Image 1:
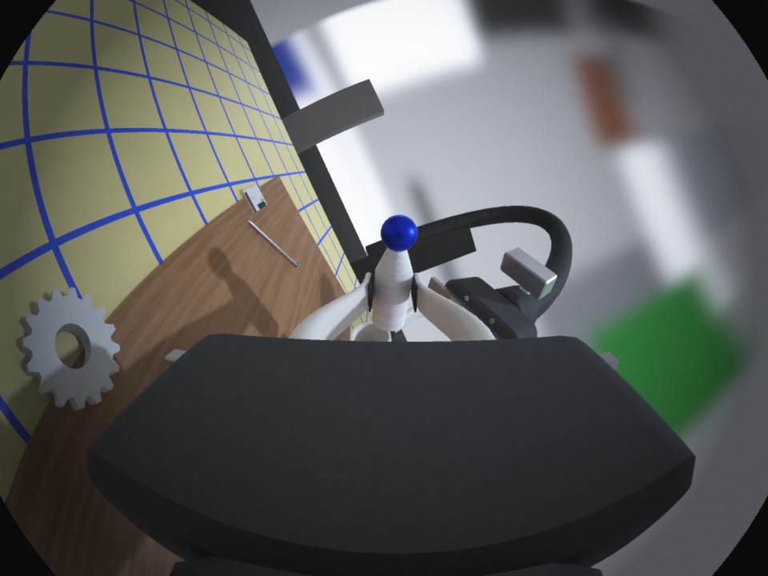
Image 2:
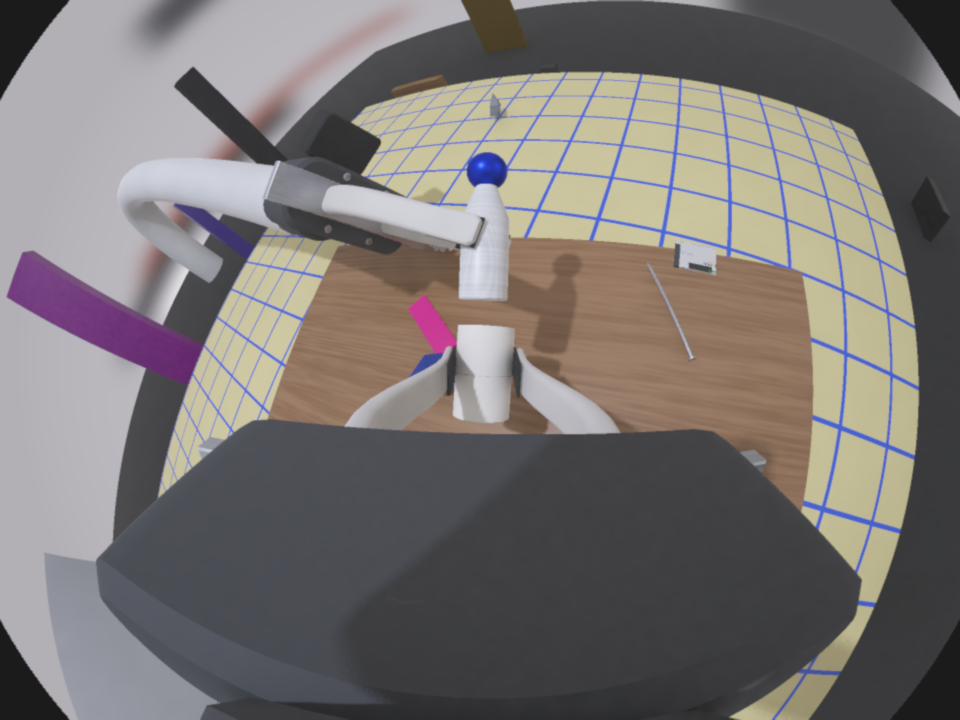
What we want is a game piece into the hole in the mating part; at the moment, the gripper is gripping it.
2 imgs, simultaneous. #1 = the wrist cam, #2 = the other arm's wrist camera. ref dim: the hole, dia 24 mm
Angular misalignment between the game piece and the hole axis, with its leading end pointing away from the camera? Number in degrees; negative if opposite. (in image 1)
-1
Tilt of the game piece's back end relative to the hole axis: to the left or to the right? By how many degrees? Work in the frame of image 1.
right, 6°
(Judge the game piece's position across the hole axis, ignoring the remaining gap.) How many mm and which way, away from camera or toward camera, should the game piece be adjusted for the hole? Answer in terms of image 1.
3.3 mm toward the camera.
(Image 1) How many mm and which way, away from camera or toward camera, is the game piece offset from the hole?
3.3 mm away from the camera.
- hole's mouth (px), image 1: (370, 336)
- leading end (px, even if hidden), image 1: (388, 319)
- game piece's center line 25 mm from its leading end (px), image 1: (392, 288)
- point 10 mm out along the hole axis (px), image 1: (369, 325)
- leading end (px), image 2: (483, 299)
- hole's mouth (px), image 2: (486, 327)
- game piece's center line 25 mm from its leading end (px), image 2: (484, 244)
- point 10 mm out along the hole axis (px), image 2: (487, 306)
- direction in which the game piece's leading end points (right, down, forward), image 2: [-0.03, 0.99, 0.14]
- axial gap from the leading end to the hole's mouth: 11.3 mm
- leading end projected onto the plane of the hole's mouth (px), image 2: (481, 325)
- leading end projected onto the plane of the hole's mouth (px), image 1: (388, 331)
